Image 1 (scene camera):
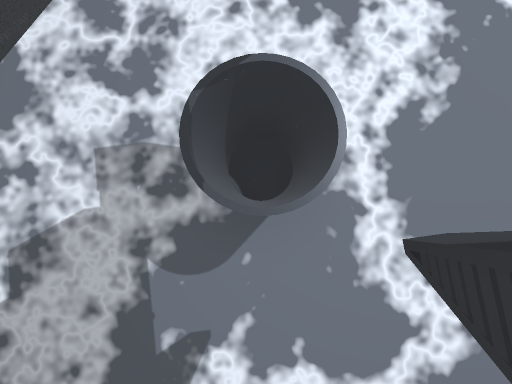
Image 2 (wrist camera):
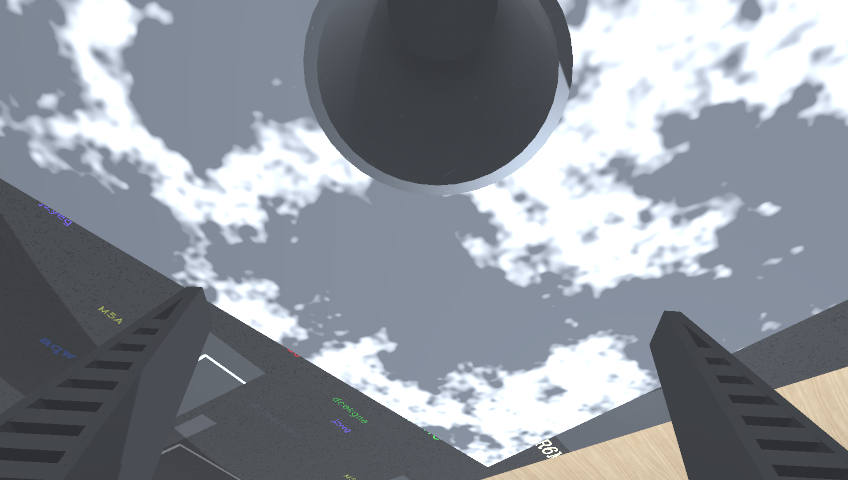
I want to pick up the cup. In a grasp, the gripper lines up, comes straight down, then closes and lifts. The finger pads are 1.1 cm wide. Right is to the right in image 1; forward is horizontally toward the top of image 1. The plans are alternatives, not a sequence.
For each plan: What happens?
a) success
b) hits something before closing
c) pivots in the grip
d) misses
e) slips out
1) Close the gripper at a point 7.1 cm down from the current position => e
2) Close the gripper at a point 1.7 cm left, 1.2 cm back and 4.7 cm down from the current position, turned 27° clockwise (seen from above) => d
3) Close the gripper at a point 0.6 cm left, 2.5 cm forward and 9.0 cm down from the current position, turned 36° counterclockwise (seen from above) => e
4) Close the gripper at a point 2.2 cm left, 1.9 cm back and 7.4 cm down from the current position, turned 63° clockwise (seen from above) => a
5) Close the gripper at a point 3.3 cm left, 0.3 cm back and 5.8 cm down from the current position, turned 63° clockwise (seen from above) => a
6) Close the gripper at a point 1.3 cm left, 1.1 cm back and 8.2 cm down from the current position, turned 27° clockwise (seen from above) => a
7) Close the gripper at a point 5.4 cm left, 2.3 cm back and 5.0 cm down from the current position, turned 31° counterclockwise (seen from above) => d
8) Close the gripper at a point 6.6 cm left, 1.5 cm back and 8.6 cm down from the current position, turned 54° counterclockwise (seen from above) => b
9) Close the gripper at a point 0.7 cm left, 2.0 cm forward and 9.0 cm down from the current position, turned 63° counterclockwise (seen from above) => e
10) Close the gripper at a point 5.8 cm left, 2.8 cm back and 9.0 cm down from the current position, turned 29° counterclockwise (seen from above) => e
